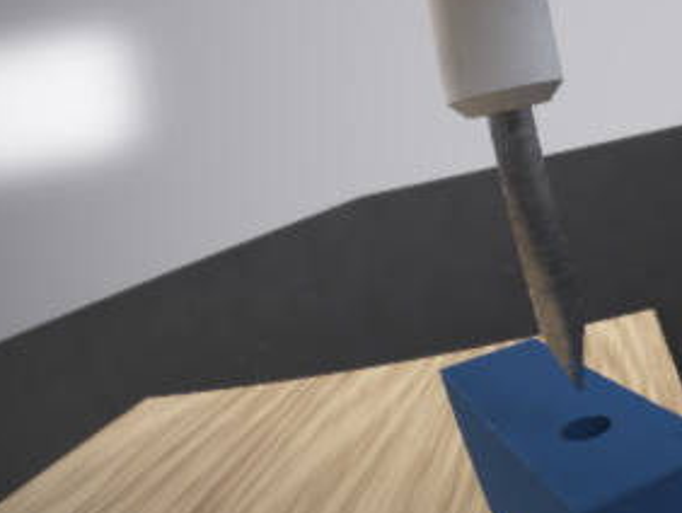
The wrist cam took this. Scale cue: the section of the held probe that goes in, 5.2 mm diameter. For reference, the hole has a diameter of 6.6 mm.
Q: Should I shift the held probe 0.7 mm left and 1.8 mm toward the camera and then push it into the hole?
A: Not yet. That move goes the wrong way. Move the held probe 0.7 mm left and 1.8 mm away from the camera. Then guide it straight in.
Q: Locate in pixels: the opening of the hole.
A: (586, 427)
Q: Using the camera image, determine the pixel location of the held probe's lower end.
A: (580, 389)
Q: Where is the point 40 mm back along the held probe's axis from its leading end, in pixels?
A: (496, 49)
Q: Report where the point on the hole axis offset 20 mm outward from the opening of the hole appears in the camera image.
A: (541, 274)
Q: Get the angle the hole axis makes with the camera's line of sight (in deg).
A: 65°
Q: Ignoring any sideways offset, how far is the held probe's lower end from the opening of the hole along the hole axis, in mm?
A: 5.8 mm
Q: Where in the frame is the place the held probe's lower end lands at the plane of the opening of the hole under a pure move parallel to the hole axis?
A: (593, 432)
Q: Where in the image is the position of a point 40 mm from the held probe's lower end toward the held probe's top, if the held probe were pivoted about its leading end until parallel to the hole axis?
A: (496, 49)
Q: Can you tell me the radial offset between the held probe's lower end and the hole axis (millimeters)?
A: 2.0 mm
